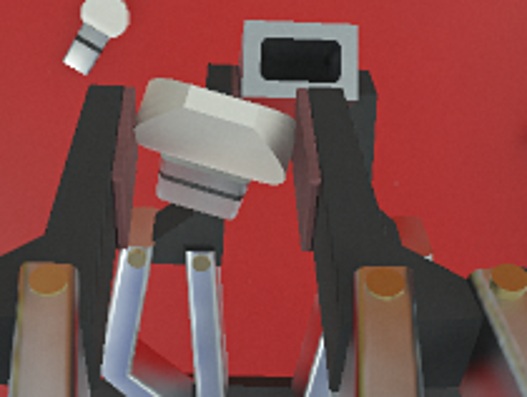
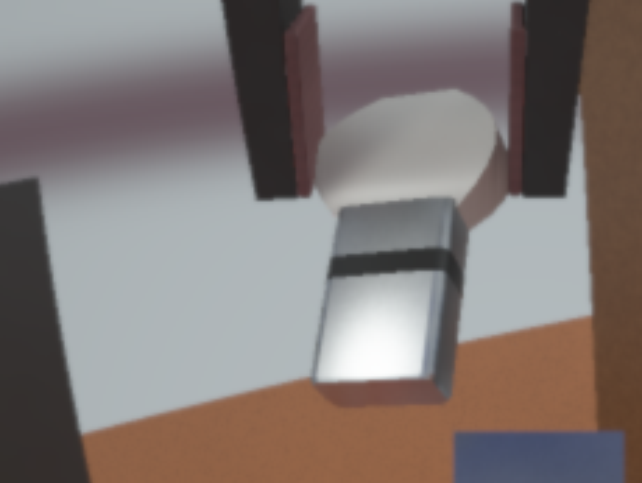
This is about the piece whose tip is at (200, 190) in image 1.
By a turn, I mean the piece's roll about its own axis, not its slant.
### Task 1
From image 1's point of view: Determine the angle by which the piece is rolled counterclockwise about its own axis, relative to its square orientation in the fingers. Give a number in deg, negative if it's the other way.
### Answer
-15.6

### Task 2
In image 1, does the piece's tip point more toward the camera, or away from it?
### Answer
Away

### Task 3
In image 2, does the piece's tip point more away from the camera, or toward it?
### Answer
Toward

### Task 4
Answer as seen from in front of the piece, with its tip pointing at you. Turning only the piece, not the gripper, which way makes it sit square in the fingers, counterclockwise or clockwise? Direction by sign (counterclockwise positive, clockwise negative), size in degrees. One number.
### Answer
-15.6

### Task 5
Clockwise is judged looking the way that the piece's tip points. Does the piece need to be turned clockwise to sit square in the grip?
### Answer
No
